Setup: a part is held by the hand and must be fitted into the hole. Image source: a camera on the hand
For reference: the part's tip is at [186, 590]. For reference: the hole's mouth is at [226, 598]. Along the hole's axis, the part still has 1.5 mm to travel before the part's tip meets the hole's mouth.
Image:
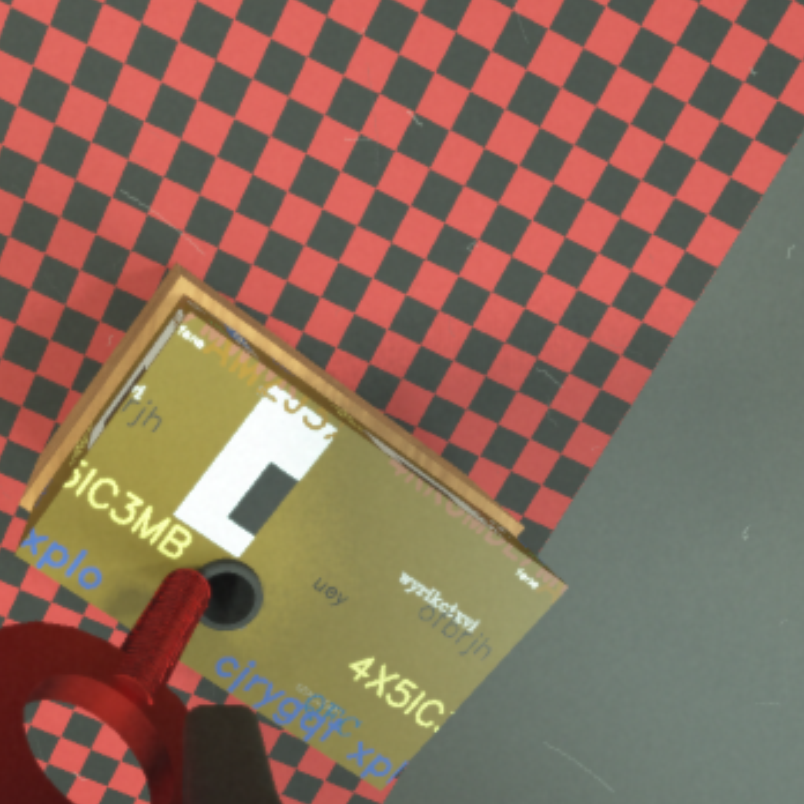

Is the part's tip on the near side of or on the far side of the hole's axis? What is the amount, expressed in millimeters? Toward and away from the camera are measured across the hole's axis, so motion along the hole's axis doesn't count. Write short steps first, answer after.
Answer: Tip at [186, 590], hole at [226, 598]
Gap along the axis ≈ 1.5 mm
Pushed straight in, it lands at [186, 586]
Its miss has a component of 17.7 px to the near side
Scale that way ≈ 5.77 px/mm
Offset = 17.7 / 5.77 = 3.1 mm
Answer: 3.1 mm to the near side
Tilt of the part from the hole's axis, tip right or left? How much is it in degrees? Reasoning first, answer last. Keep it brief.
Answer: Tip at [186, 590]
50 mm back along its center line: [75, 782]
If it were straight, that would be at [203, 788]
The difference has a component of 127.6 px left
At about 9.41 px/mm, that's 127.6 / 9.41 = 13.6 mm
Its rear end leans asin(13.6 / 50) = 16° that way, so its tip points right
Answer: 16 deg right
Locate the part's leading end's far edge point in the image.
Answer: [189, 612]
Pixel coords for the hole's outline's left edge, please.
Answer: [197, 602]
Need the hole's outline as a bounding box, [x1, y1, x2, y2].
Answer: [197, 572, 255, 624]
